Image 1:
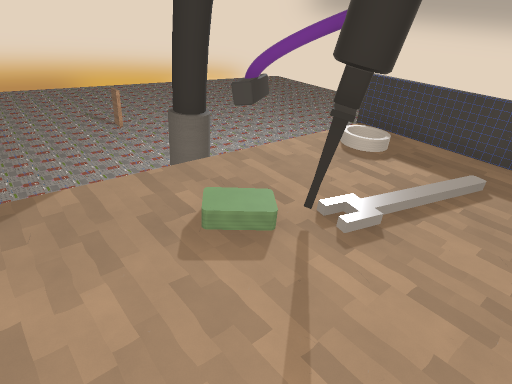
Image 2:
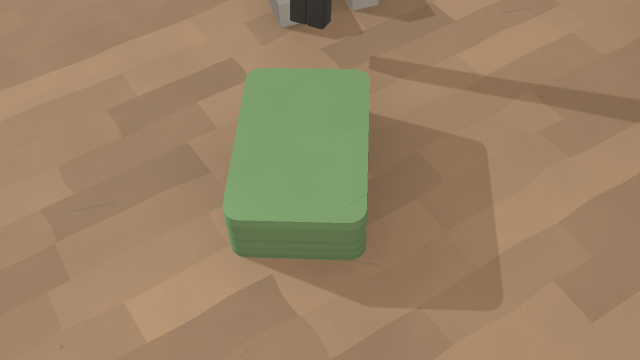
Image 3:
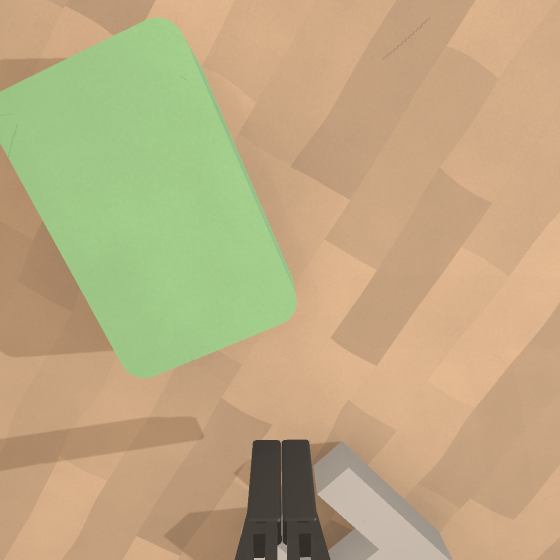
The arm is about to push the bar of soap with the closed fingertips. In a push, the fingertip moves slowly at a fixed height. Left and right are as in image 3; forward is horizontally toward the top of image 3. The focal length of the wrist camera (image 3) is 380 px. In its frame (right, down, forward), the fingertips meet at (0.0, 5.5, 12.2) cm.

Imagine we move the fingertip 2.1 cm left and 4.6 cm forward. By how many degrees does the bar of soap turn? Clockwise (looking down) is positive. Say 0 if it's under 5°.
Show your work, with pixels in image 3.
The push goes from (281, 450) to (211, 313).
In image 3, it goes mostly up.
The center of mass is at (163, 213). Projected to the push's height, it's at (157, 213).
The push's line passes through the center of mass.
Pushing up, through the center of mass, slides it with almost no turn.
Answer: 0
